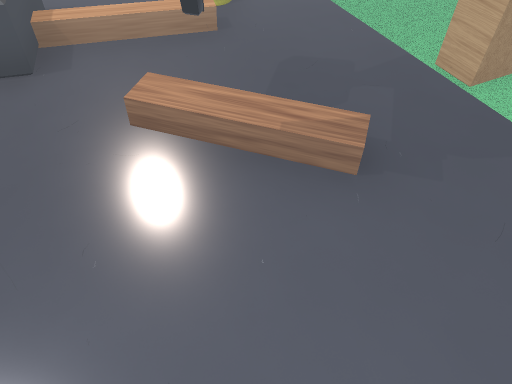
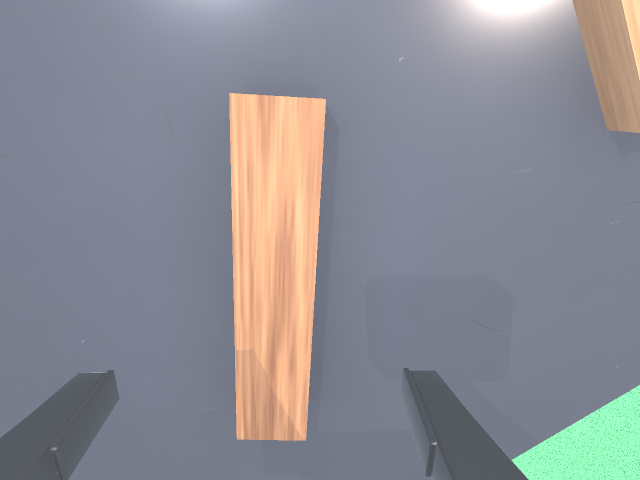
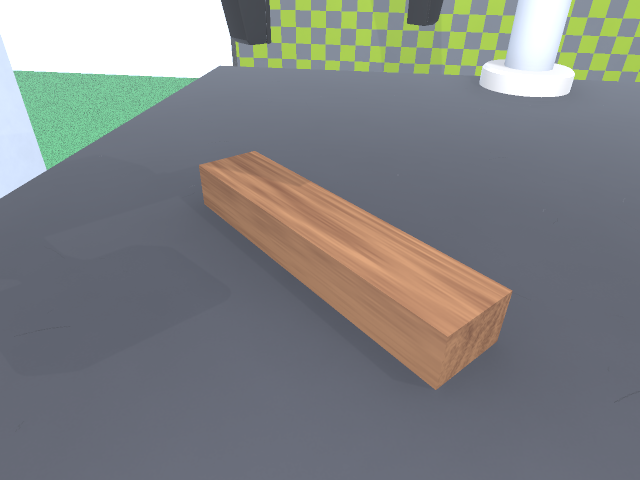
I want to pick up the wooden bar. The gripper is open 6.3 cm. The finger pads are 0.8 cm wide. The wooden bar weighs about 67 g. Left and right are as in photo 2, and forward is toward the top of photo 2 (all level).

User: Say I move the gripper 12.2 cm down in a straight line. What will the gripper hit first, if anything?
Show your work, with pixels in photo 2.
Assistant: Path of the gripper's tip: (261, 382) to (287, 221)
Height above the table: 9.2 cm to -3.0 cm
After 9.2 cm, a finger hits the table at (356, 249).
Answer: The table
